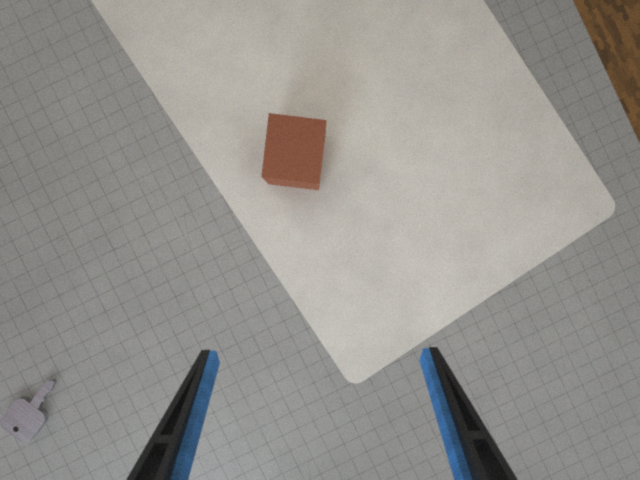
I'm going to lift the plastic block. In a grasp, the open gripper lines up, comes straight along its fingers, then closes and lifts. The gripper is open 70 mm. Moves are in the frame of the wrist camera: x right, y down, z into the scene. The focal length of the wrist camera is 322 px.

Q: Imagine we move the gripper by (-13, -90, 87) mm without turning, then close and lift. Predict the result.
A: It's held firmly, and lifts cleanly.

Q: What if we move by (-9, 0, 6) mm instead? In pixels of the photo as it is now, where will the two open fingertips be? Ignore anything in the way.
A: (198, 349) and (390, 347)

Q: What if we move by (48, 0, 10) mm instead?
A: (354, 346) and (540, 344)

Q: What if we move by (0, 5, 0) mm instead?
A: (218, 370) and (420, 368)

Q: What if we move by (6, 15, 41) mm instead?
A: (257, 355) and (405, 354)

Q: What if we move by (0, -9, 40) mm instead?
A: (245, 306) and (394, 305)

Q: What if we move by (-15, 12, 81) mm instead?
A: (236, 326) and (353, 325)

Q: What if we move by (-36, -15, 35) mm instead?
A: (164, 296) and (318, 294)

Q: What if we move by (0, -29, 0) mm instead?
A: (218, 271) and (420, 269)
